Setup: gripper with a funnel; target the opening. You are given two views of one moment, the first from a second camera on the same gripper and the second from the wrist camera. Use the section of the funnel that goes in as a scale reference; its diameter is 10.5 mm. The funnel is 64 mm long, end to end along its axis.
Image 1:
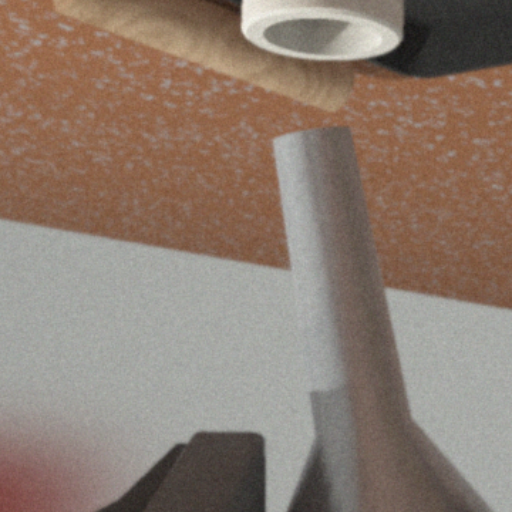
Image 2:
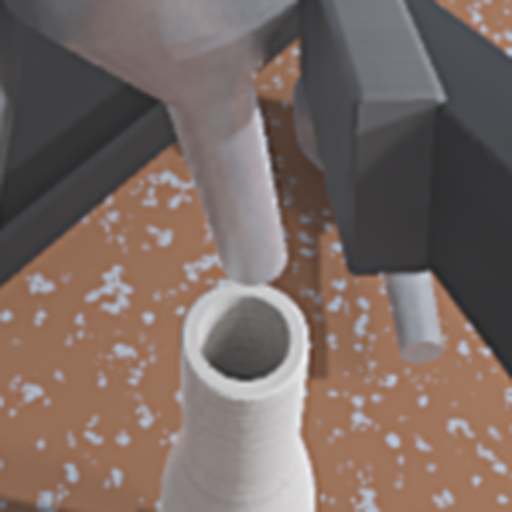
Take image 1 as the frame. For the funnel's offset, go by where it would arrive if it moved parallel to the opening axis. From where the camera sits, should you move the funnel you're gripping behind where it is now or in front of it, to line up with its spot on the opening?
In front

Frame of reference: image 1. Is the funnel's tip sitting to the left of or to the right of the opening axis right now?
Left

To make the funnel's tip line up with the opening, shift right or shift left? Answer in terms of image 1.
Right

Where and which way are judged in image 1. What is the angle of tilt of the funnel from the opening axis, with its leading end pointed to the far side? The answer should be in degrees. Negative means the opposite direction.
-5

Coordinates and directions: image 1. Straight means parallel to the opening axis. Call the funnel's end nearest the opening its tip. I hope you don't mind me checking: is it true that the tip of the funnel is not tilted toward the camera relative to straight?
No

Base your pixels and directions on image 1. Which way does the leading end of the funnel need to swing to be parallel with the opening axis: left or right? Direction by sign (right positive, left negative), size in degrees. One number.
12
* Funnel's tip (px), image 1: (311, 135)
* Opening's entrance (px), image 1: (322, 37)
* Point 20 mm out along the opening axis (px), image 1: (316, 227)
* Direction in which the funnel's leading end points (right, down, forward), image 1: [-0.18, -0.98, 0.01]
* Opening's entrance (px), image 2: (244, 336)
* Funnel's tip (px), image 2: (254, 258)
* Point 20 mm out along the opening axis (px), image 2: (248, 247)
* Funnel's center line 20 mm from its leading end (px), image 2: (225, 151)
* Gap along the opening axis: 9 mm
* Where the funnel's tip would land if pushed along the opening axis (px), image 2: (252, 297)
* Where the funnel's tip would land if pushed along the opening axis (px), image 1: (314, 53)

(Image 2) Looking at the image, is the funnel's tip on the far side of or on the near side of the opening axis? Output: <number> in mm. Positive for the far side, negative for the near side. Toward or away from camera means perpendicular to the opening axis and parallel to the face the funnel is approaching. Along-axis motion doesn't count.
6

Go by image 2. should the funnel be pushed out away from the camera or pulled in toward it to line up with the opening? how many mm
pulled in toward the camera, 6 mm
